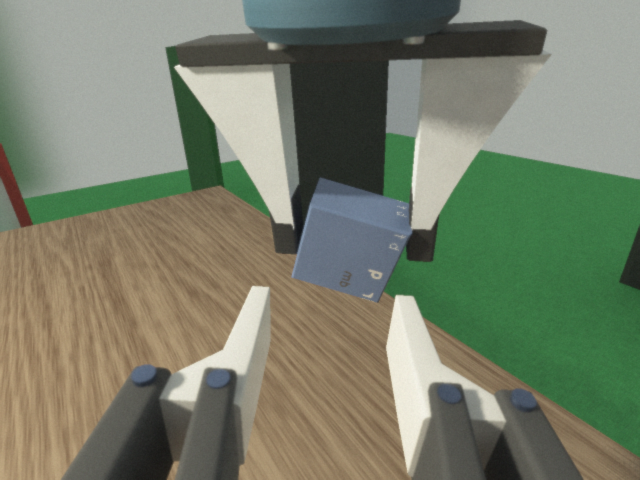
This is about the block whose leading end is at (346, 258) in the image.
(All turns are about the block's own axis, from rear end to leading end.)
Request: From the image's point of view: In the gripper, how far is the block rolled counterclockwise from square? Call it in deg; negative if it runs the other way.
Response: -17
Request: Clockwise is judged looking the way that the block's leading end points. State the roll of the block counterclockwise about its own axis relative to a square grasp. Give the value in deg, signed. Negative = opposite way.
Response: 17
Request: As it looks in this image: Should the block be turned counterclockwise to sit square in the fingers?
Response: Yes
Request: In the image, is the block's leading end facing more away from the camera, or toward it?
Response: Toward
